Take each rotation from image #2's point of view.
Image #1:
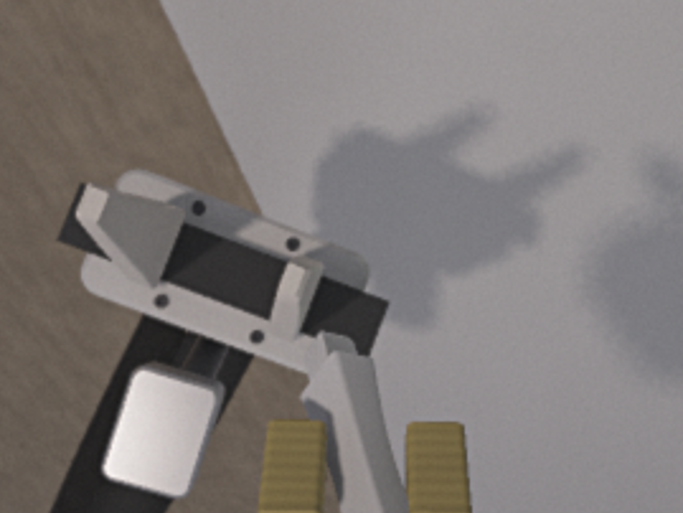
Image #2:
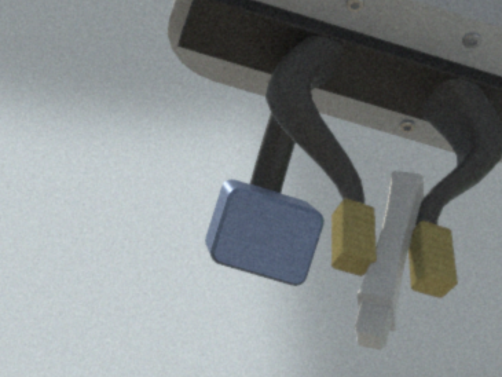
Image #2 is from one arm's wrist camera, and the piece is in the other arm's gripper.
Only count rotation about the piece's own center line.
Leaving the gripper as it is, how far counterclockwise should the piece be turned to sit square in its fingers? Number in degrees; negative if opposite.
-30
